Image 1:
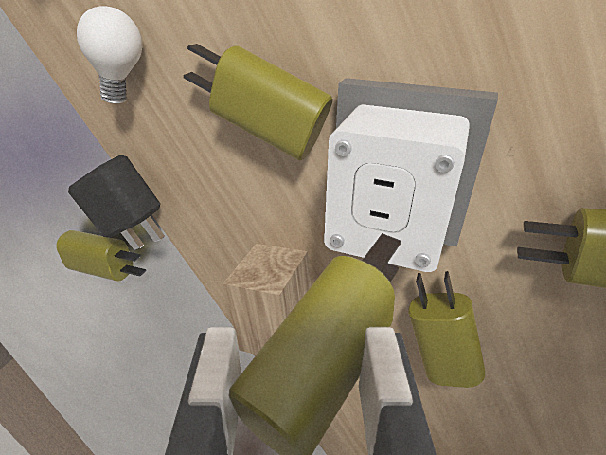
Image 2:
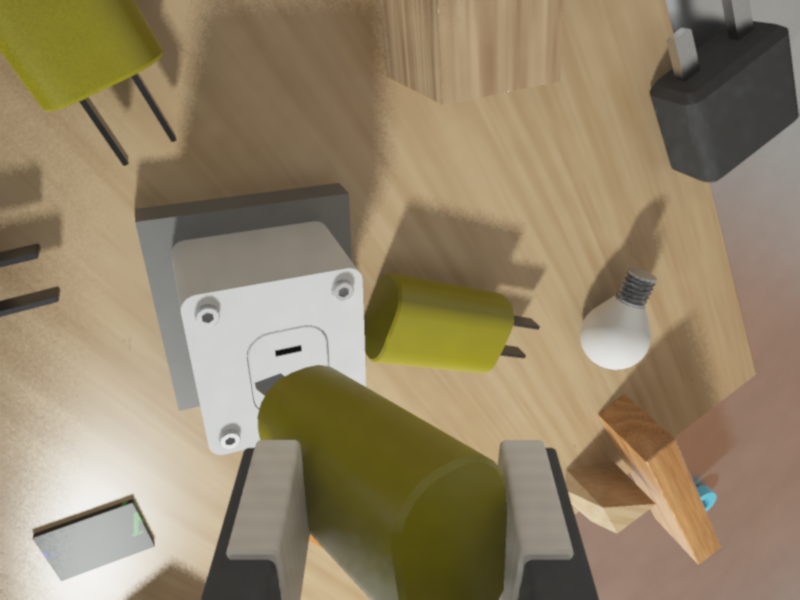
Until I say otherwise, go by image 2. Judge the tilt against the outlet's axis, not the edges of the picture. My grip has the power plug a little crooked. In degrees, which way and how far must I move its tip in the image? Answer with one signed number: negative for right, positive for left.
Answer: -16°
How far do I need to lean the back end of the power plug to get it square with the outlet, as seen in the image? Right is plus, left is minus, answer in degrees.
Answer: -16°
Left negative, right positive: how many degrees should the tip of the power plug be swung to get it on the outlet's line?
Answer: 16°
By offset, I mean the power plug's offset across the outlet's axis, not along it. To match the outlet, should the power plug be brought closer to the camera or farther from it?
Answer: Farther
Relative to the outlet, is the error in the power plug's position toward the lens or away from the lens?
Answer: Toward the lens
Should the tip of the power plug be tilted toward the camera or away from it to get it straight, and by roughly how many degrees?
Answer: Toward the camera, 11°
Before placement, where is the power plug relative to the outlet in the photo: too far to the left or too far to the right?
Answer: It's too far to the left.
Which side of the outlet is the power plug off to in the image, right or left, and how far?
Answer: Left, 6.8 mm
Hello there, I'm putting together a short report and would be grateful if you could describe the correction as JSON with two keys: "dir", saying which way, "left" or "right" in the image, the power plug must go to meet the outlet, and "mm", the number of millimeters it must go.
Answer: {"dir": "right", "mm": 6.8}
